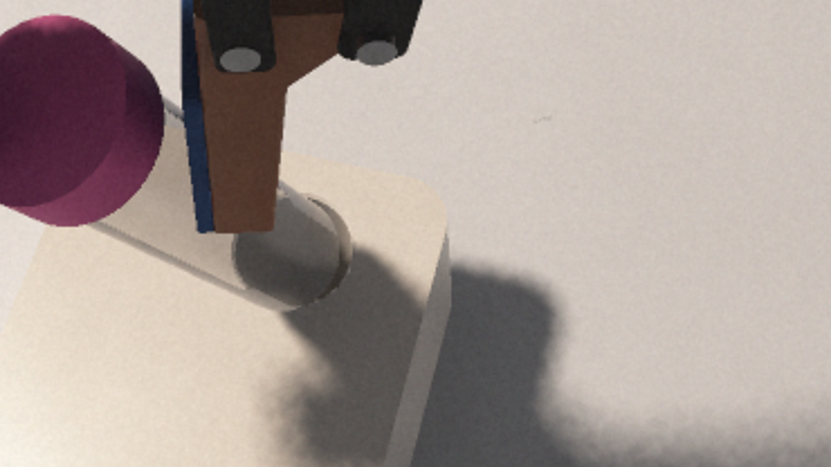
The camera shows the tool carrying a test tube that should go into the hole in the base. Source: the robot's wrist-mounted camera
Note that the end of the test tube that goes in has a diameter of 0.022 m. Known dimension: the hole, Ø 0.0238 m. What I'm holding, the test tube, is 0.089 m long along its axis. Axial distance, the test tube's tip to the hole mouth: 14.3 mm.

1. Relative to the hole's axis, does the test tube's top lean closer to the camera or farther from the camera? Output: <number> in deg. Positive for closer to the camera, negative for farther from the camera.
5

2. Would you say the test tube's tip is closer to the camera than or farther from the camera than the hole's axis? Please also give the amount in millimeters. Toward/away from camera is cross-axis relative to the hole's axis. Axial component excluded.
closer, 7 mm

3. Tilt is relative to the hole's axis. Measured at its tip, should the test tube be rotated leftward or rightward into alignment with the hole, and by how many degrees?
Leftward, 16°

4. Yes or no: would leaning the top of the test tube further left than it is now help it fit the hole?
no

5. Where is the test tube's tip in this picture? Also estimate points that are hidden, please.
[286, 254]

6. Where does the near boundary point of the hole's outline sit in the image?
[309, 301]

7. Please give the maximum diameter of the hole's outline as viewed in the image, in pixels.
118 px

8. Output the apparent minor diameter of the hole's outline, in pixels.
108 px

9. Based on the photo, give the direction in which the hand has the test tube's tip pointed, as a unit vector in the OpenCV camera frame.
[0.42, 0.31, 0.86]

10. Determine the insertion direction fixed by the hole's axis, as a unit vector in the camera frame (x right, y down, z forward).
[0.18, 0.49, 0.85]

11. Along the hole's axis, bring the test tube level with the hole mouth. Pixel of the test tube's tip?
[295, 283]
